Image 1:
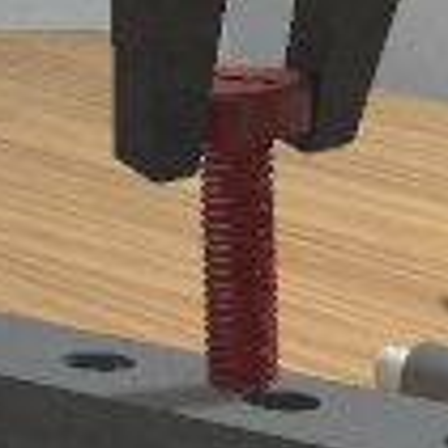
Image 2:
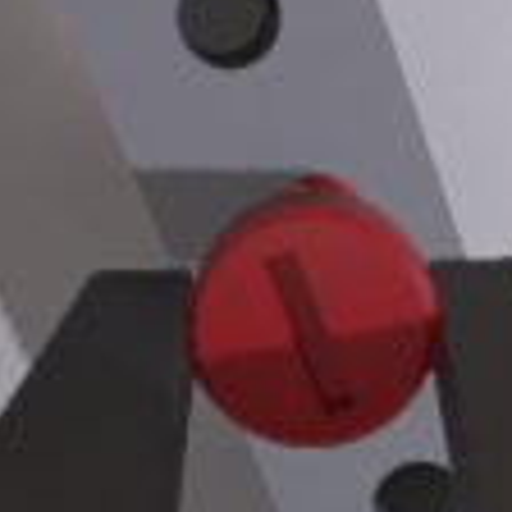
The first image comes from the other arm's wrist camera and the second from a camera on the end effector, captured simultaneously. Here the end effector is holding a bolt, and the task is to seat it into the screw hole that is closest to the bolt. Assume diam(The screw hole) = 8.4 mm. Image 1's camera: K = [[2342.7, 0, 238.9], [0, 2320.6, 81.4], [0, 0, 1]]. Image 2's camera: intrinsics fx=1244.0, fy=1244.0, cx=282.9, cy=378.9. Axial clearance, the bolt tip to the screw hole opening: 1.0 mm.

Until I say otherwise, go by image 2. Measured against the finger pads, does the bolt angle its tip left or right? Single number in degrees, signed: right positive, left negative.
2
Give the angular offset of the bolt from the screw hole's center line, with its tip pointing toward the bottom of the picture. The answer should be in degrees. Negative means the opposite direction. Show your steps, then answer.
Tip at (318, 218)
30 mm back along its center line: (311, 320)
If it were straight, that would be at (374, 316)
The difference has a component of 3.5 px toward the bottom of the picture
At about 15.79 px/mm, that's 3.5 / 15.79 = 0.2 mm
Its back end leans asin(0.2 / 30) = 0° that way
=> 0
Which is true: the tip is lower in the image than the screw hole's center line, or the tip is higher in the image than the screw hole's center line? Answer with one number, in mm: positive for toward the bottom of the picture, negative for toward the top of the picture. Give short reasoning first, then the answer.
Tip at (318, 218), screw hole at (329, 276)
Gap along the axis ≈ 1.0 mm
Pushed straight in, it lands at (317, 216)
Its miss has a component of 60.7 px toward the top of the picture
Scale that way ≈ 11.51 px/mm
Offset = 60.7 / 11.51 = 5.3 mm
=> -5.3
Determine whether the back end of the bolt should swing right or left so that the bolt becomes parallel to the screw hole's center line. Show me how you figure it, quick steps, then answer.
Tip at (318, 218)
30 mm back along its center line: (311, 320)
If it were straight, that would be at (374, 316)
The difference has a component of 62.2 px left
At about 16.28 px/mm, that's 62.2 / 16.28 = 3.8 mm
Its back end leans asin(3.8 / 30) = 7° that way, so its tip points right
=> Right
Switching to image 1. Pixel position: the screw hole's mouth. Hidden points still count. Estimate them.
(282, 400)
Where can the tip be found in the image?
(243, 380)
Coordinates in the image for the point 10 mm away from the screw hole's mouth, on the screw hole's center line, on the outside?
(289, 307)
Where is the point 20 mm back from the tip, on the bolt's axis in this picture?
(237, 199)
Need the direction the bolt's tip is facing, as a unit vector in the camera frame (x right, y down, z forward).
[0.03, 0.98, 0.21]
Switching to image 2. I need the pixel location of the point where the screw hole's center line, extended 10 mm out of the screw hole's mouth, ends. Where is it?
(345, 307)
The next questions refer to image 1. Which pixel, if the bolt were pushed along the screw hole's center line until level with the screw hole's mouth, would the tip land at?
(242, 389)
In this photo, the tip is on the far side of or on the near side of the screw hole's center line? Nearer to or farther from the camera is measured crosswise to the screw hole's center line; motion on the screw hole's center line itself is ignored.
Far side
